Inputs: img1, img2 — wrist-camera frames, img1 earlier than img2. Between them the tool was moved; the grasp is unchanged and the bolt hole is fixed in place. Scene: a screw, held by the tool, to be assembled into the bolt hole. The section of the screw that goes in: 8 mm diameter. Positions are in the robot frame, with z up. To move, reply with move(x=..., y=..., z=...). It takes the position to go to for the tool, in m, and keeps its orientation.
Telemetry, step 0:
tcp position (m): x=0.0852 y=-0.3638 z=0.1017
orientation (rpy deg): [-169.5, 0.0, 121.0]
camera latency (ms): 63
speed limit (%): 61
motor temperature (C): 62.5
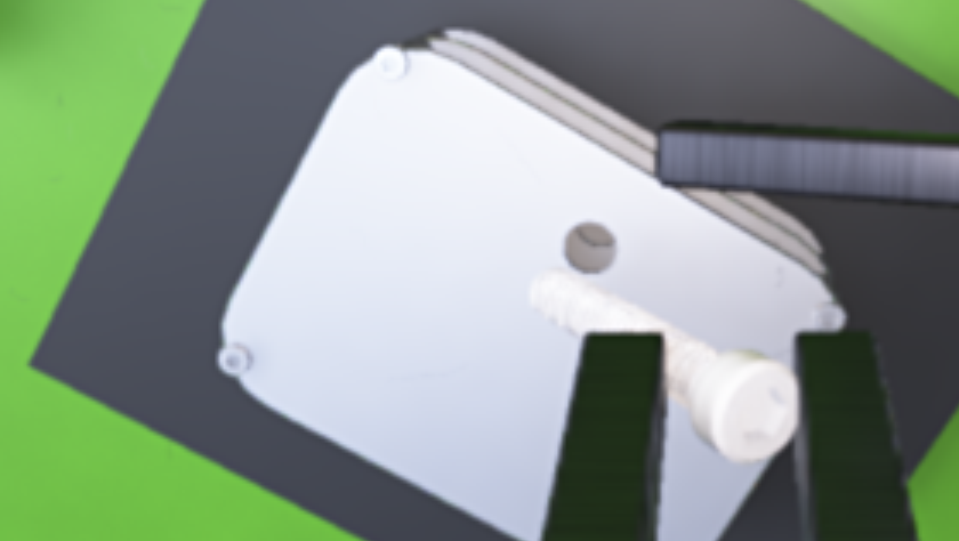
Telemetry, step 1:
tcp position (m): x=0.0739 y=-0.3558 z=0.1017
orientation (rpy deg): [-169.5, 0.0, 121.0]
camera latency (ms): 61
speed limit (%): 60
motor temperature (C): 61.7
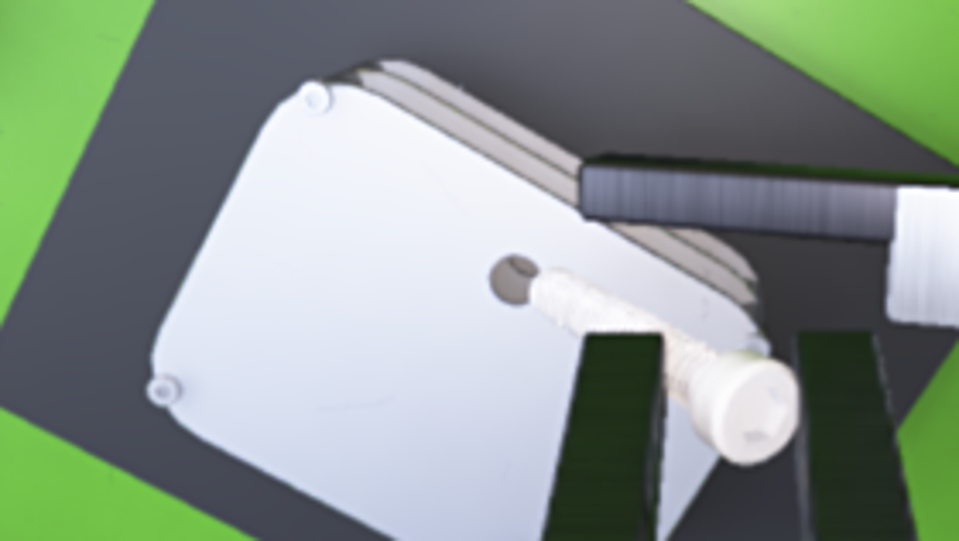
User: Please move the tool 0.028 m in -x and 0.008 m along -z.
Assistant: move(x=0.0459, y=-0.3558, z=0.0937)
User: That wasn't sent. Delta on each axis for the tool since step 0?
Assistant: x=-0.0113 y=0.0080 z=0.0000
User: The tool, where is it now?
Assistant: x=0.0739 y=-0.3558 z=0.1017
